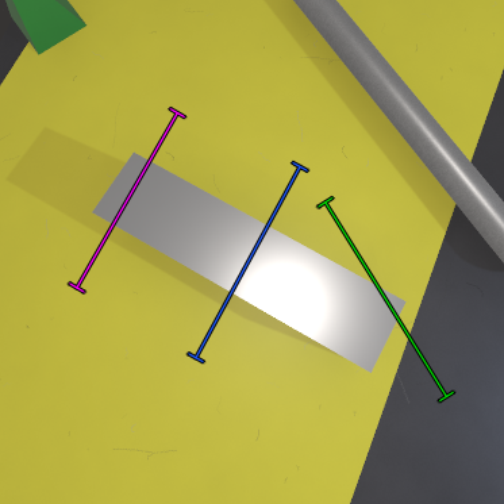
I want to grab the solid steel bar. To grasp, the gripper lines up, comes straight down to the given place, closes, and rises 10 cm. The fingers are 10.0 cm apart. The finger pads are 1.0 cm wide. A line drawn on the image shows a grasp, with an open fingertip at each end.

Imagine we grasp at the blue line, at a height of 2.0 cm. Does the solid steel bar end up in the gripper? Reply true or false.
true
